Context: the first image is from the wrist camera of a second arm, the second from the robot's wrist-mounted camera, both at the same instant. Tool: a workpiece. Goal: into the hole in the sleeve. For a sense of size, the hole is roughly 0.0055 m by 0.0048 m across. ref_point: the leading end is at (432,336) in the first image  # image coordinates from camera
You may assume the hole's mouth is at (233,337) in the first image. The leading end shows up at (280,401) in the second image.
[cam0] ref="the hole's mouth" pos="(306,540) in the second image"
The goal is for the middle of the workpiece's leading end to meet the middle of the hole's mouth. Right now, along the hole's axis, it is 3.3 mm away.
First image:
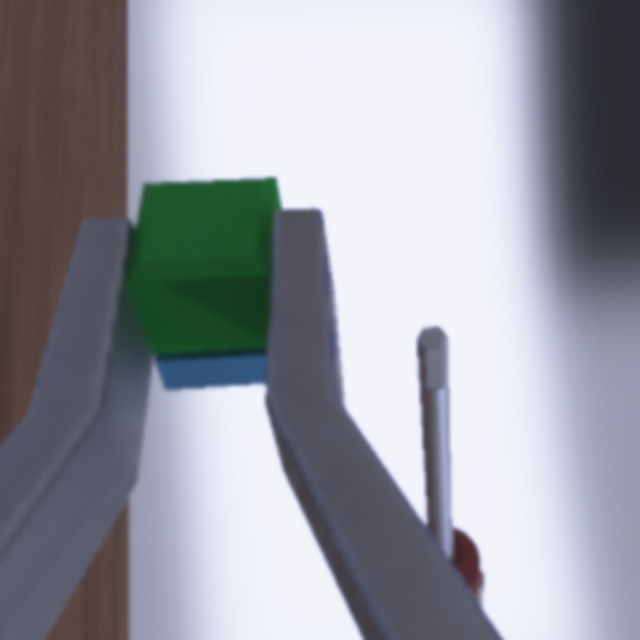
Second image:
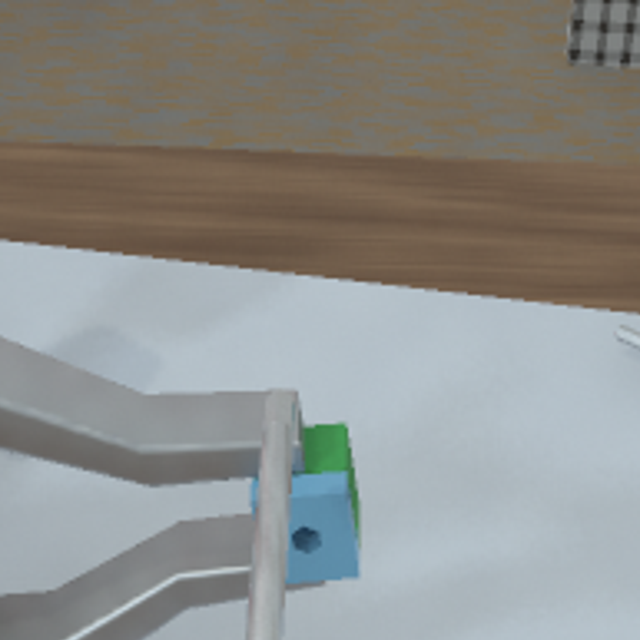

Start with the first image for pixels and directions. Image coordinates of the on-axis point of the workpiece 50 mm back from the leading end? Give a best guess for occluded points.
(439,509)

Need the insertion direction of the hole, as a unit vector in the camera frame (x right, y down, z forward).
[-0.01, -0.68, -0.74]

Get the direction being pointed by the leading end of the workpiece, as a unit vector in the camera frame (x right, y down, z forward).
[-0.01, -0.68, -0.74]

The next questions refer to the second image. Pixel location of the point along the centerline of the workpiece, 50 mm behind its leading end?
(266,596)

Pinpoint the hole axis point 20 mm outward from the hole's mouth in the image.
(303,611)

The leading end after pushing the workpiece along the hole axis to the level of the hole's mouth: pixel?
(281,390)

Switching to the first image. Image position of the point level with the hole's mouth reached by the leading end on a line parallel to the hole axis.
(431,321)

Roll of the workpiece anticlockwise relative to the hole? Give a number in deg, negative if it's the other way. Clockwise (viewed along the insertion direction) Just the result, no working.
-3

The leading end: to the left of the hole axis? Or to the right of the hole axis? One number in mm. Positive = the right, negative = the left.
26.5

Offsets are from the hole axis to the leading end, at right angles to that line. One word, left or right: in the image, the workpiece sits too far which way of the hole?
right

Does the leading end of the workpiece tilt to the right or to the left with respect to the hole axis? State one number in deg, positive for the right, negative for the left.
0

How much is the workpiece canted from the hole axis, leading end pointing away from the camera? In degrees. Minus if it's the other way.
0
